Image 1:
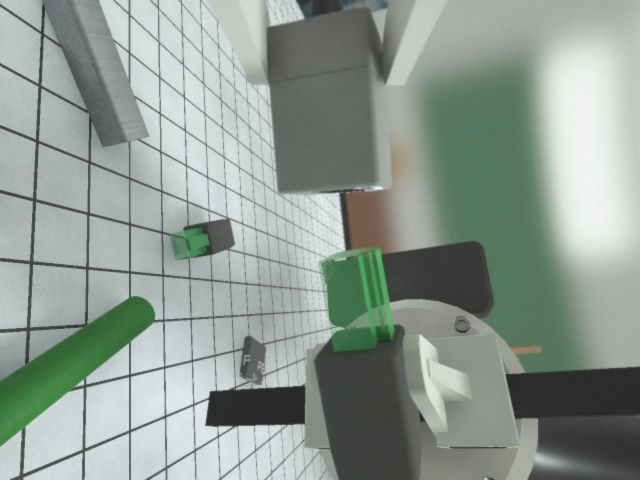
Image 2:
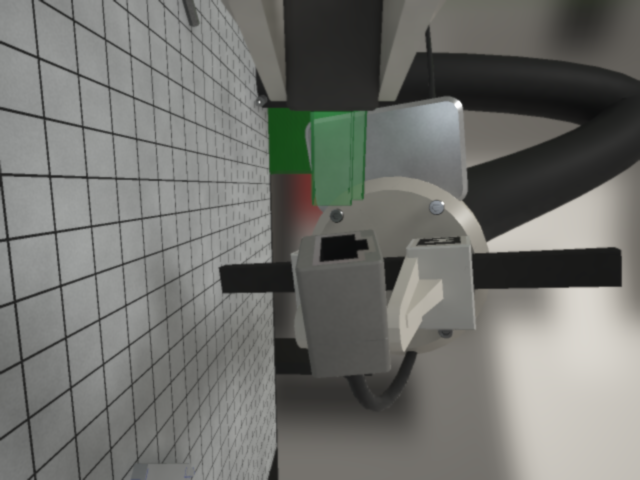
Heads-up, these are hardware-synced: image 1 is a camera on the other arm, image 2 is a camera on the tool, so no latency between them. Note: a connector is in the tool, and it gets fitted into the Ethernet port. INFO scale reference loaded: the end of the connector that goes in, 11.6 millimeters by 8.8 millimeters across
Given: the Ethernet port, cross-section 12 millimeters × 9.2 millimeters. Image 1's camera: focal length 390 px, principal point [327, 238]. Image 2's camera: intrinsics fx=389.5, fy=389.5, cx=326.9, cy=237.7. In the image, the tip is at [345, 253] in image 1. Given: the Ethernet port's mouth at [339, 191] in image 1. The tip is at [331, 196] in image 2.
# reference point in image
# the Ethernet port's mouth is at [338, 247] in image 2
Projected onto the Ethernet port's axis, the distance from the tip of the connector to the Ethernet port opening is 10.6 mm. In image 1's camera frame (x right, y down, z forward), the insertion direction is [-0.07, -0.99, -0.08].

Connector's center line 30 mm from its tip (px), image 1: [376, 423]
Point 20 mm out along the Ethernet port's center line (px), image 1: [347, 311]
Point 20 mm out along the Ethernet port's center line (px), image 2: [326, 141]
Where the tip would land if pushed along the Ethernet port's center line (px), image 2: [338, 250]
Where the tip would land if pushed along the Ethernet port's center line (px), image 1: [341, 191]
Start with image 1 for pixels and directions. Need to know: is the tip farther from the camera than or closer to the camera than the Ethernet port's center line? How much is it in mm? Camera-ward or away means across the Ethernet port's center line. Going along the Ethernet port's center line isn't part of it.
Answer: Farther, 2 mm
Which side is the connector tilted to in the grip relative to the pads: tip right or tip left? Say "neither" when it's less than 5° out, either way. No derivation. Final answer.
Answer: neither
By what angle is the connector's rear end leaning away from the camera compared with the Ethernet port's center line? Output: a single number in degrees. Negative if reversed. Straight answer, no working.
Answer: -2
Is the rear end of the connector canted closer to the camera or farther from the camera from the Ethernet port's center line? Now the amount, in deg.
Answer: Closer, 2°
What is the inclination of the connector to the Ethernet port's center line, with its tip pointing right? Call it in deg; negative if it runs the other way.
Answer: -6
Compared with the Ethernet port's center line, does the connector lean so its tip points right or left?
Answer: Left
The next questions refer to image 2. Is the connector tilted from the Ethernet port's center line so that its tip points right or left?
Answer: Left
